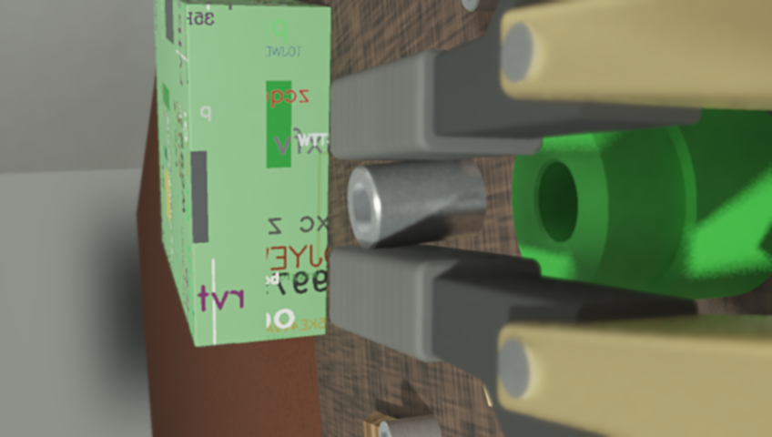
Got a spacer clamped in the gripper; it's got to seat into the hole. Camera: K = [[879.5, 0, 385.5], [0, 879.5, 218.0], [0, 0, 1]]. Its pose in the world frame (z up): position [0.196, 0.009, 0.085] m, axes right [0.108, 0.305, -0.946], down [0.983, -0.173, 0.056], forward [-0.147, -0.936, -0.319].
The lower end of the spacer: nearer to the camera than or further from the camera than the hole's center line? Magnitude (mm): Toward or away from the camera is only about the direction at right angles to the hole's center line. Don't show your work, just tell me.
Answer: nearer, 1.8 mm
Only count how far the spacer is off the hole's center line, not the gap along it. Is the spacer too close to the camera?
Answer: Yes.
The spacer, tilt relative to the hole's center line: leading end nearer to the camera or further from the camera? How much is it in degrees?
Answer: further, 3 degrees
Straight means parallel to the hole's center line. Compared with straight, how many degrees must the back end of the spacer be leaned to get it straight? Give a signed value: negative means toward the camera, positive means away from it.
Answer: +3°
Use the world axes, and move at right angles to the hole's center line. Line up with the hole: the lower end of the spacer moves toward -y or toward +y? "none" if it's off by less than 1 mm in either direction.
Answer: -y
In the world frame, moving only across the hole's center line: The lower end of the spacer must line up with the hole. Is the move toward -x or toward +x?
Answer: +x
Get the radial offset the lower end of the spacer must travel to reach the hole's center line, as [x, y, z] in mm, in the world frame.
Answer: [1.1, -2.0, 0.0]
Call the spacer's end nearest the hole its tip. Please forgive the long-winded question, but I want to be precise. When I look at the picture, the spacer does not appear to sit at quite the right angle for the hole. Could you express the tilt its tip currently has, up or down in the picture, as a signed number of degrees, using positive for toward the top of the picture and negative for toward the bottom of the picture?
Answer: +4°
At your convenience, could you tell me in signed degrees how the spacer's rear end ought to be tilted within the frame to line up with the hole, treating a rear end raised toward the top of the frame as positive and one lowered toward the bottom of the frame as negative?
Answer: +4°
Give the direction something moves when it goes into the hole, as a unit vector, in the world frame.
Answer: [0.00, 0.00, -1.00]
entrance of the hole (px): (555, 202)
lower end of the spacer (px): (466, 195)
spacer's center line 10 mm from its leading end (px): (393, 204)
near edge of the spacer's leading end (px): (485, 194)
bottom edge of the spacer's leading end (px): (470, 236)
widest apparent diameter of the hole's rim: 81 px
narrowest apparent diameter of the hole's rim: 41 px
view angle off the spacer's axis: 63 degrees
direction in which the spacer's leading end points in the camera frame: [0.92, -0.12, 0.36]
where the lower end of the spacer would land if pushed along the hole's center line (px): (561, 191)
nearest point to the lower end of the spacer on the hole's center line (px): (461, 207)
